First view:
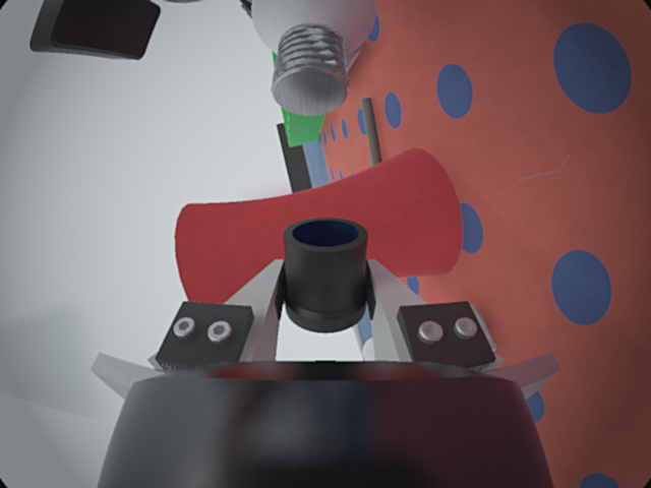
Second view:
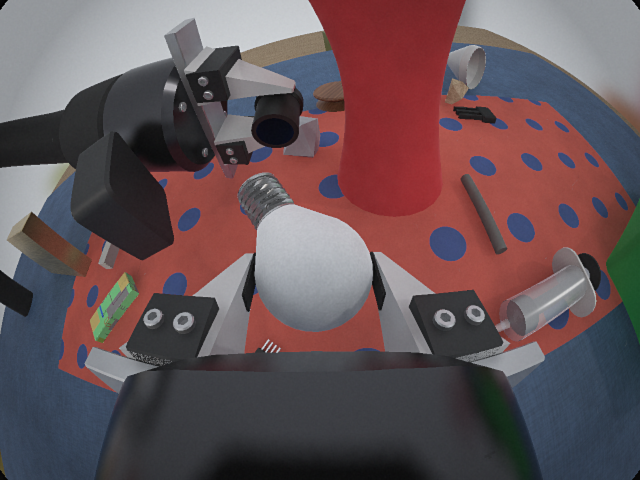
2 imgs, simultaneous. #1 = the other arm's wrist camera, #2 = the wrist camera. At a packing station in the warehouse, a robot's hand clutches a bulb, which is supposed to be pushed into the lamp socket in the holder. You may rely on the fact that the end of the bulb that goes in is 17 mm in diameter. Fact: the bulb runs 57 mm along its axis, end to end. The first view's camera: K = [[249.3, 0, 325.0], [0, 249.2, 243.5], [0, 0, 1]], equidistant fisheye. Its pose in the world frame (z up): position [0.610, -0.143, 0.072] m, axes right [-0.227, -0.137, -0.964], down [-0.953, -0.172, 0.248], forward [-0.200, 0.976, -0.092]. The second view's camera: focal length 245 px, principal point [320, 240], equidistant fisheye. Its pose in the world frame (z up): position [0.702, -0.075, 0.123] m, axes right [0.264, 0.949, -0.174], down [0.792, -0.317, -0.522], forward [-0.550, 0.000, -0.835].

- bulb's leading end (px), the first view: [309, 95]
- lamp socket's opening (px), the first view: [325, 231]
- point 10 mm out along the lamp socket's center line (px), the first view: [325, 194]
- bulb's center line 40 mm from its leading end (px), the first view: [313, 8]
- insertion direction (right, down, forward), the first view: [0.00, 0.90, 0.44]
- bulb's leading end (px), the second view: [256, 188]
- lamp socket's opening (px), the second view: [274, 132]
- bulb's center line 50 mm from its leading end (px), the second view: [334, 302]
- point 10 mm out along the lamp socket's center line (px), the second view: [272, 147]
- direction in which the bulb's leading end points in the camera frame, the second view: [-0.56, -0.77, 0.29]
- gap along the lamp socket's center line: 33.8 mm
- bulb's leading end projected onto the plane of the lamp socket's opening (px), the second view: [266, 127]
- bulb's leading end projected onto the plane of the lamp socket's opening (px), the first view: [311, 237]

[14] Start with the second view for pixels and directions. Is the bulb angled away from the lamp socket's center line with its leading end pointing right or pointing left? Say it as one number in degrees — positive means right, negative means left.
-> -32

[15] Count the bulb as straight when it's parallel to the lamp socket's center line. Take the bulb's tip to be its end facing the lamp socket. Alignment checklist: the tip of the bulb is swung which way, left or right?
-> left

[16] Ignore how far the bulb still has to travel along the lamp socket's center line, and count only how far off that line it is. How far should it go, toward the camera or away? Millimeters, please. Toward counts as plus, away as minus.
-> -2.4 mm
